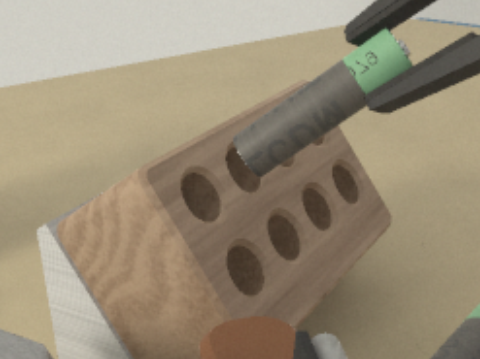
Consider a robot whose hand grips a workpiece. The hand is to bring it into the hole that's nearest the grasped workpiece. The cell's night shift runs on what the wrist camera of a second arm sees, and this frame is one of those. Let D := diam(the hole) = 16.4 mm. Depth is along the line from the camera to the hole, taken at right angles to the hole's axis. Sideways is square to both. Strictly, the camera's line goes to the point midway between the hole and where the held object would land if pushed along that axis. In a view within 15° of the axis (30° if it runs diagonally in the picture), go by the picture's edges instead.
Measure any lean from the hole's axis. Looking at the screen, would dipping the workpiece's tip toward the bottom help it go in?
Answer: No
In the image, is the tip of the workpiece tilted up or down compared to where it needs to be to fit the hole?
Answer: down
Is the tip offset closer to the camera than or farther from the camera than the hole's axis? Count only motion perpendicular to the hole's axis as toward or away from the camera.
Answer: farther
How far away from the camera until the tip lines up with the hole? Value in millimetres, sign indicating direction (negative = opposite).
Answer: -4.3
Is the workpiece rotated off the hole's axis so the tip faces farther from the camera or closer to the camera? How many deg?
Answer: 23 degrees closer
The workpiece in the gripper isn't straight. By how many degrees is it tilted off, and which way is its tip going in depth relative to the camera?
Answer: 23°, tip toward the camera
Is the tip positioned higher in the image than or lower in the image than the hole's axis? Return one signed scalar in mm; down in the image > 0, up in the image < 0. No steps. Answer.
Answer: -3.5
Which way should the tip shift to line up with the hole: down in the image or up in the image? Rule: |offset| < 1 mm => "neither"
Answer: down
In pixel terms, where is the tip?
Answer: (246, 157)
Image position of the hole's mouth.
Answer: (205, 195)
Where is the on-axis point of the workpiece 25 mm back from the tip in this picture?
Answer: (320, 106)
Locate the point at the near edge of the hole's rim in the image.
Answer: (190, 204)
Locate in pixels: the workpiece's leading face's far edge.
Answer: (251, 155)
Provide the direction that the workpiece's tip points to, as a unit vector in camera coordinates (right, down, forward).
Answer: [-0.77, 0.52, 0.38]
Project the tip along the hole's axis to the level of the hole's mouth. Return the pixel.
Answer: (207, 180)
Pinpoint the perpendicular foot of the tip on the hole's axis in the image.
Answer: (245, 172)
